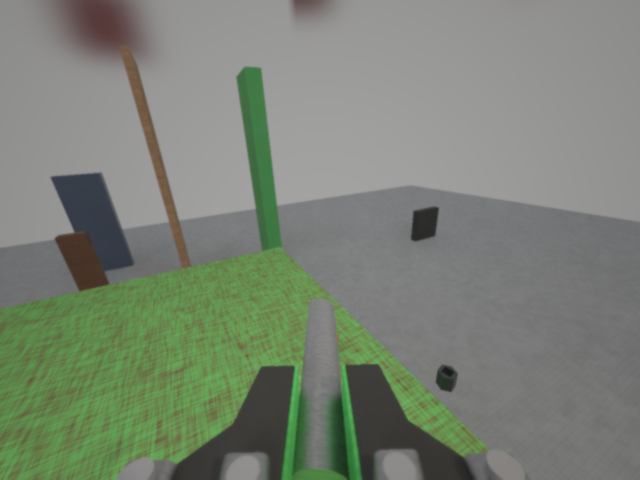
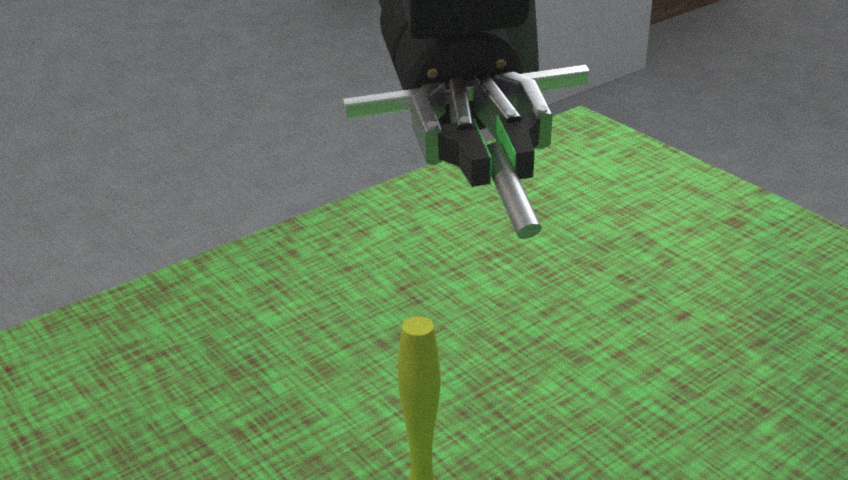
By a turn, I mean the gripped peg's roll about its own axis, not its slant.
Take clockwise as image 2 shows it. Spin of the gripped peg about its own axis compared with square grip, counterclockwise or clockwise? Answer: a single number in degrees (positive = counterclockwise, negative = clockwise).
15
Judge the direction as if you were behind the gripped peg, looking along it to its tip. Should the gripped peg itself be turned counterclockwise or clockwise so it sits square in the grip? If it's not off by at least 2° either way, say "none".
counterclockwise
